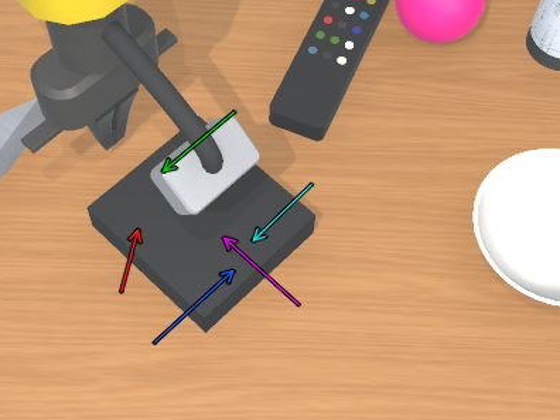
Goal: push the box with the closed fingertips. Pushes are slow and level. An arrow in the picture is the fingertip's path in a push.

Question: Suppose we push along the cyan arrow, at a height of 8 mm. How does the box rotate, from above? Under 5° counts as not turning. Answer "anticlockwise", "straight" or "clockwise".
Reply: clockwise
